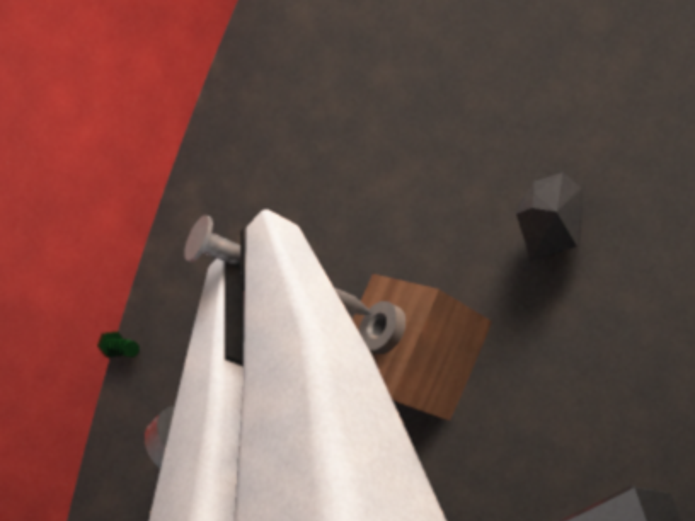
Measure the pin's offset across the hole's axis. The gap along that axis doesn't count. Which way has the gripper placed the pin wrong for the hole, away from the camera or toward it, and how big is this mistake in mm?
Away from the camera, 4 mm.

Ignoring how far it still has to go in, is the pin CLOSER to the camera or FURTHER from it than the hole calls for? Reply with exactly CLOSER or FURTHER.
FURTHER

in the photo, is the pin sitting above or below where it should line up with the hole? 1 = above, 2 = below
1

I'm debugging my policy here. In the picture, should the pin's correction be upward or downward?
Downward

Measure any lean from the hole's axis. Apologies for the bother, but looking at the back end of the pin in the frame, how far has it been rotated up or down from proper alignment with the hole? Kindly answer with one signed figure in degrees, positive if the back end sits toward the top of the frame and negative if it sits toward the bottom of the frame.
-3°

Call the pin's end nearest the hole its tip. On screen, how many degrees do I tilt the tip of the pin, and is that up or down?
3°, down

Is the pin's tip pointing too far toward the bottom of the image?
No
